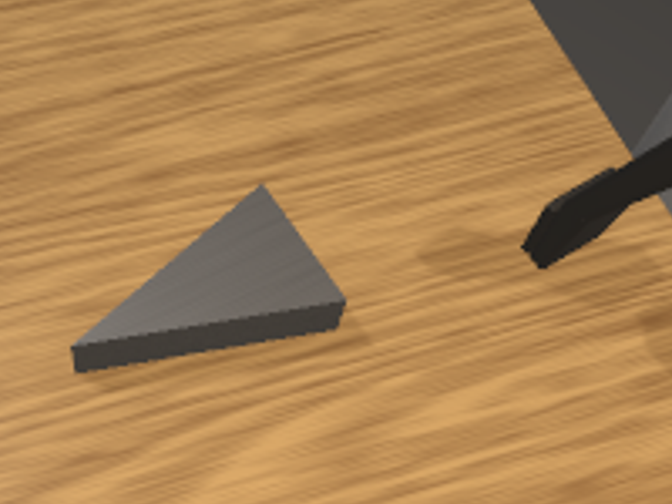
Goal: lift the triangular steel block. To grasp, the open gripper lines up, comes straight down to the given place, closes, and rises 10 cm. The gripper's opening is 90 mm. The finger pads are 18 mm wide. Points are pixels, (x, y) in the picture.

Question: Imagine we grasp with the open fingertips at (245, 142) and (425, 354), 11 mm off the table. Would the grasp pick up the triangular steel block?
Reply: No
